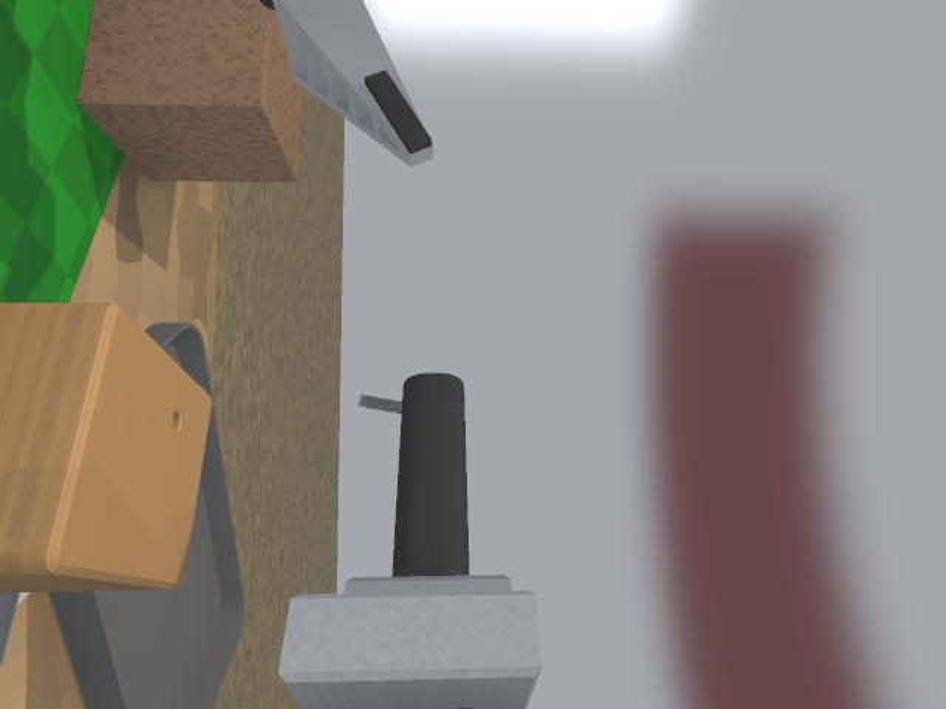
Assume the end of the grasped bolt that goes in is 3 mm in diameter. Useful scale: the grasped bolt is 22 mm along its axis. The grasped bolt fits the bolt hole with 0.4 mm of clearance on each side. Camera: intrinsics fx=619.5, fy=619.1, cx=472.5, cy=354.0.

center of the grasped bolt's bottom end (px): [359, 400]
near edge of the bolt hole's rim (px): [173, 420]
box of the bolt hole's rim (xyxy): [173, 411, 181, 429]
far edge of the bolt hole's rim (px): [181, 420]
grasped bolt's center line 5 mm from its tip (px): [382, 404]
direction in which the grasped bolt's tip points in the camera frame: [-0.95, -0.20, -0.25]
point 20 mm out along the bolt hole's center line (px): [275, 420]

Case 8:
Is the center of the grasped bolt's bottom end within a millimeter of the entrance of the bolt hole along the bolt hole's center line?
no
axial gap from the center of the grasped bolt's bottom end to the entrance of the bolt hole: 36.8 mm
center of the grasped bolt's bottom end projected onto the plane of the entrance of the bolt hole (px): [186, 400]

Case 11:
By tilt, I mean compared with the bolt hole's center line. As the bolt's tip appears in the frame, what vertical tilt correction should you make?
Tip tilted down

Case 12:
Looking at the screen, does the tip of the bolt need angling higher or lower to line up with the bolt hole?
Lower

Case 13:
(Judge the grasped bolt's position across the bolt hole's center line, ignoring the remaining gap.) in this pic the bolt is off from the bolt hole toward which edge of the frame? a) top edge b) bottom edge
a

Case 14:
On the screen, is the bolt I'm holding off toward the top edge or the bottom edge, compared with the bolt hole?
top

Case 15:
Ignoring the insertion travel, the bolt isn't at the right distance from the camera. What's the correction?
Bring it closer to the camera.

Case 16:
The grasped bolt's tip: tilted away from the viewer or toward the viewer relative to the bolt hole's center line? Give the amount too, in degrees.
toward, 13°

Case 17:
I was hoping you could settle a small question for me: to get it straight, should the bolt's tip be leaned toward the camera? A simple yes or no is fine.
No
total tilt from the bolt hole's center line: 17°
